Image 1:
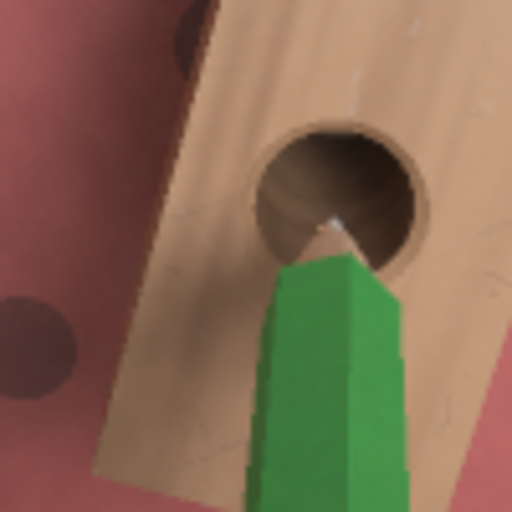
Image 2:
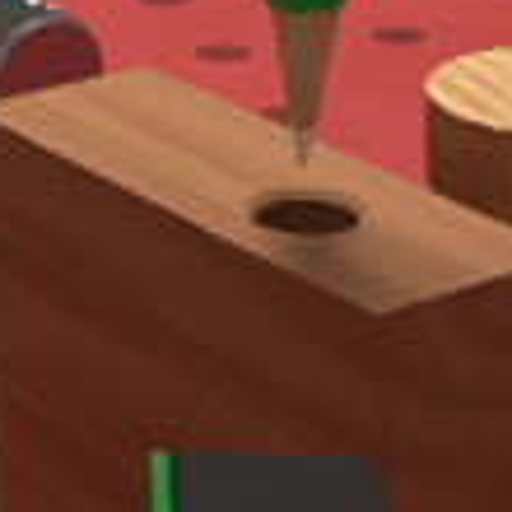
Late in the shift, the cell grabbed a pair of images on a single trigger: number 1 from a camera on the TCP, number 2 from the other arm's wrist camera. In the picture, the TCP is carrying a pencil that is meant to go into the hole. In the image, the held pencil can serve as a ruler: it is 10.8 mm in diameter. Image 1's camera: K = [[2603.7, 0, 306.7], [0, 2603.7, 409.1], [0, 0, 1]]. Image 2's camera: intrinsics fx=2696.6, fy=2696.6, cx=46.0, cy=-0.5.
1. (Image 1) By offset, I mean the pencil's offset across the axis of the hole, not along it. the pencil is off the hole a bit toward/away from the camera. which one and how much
toward, 0.7 mm

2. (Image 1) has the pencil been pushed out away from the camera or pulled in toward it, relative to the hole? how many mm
pulled in toward the camera, 0.7 mm
